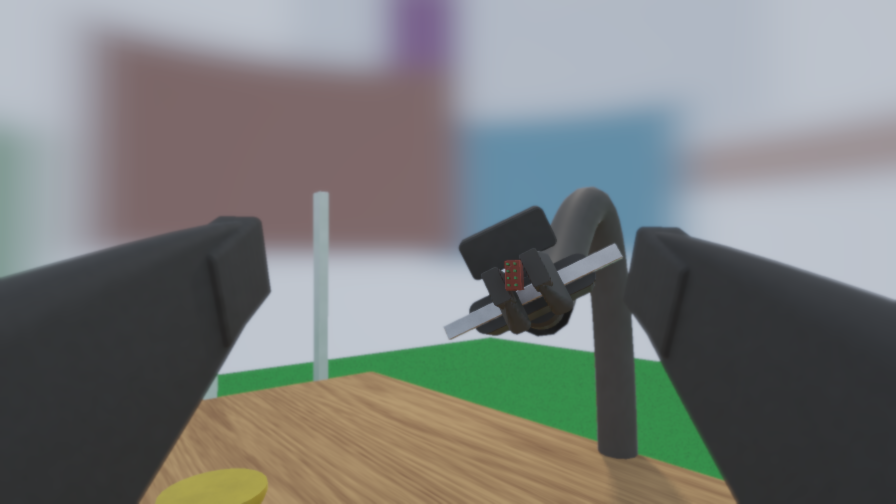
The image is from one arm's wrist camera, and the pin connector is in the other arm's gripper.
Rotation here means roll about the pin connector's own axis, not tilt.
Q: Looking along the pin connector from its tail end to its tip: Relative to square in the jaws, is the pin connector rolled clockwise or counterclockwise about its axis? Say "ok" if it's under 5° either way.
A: Counterclockwise
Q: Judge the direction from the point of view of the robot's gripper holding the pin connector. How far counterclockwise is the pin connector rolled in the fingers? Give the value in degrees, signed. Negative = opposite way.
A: +23
